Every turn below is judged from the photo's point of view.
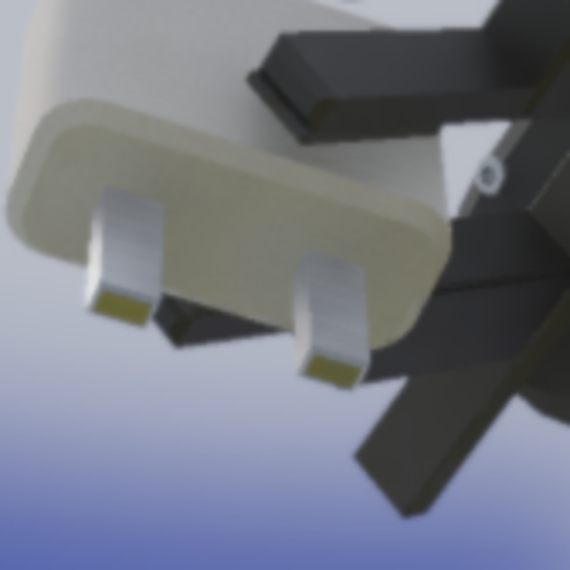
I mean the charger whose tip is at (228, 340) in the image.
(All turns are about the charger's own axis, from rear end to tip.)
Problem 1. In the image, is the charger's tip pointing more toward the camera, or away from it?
toward
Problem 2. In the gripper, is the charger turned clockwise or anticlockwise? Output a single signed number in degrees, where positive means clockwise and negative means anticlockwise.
-7
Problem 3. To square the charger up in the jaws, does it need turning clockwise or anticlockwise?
clockwise
